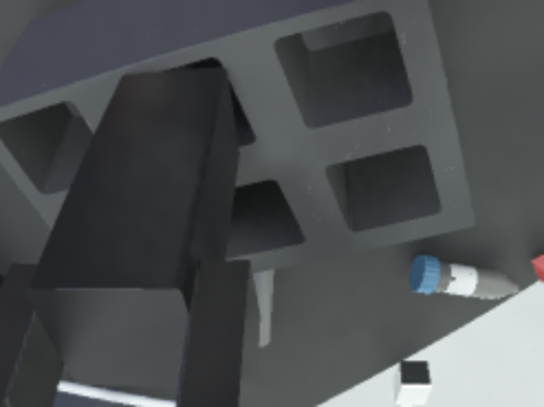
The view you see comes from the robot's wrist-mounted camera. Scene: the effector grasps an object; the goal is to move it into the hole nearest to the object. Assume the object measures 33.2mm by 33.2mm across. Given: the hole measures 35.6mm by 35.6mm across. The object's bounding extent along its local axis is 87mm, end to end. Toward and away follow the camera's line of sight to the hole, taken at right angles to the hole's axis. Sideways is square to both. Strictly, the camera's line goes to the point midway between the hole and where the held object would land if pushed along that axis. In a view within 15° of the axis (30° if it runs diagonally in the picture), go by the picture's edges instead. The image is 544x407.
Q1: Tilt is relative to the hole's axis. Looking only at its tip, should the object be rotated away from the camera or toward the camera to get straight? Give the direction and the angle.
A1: Toward the camera, 5.2°
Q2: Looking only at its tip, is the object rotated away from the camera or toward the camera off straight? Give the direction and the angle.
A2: Away from the camera, 5.2°
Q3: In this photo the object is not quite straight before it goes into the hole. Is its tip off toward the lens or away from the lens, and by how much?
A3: Away from the lens, 5.2°
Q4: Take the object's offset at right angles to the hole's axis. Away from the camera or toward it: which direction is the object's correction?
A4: Away from the camera.
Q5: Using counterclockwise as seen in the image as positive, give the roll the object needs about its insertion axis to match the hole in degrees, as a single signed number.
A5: 13.8
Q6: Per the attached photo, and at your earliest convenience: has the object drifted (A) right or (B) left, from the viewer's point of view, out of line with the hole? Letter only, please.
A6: B
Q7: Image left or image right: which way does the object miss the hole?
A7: Image left
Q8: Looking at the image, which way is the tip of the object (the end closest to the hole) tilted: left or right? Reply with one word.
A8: right
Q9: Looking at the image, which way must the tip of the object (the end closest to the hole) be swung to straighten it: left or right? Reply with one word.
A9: left
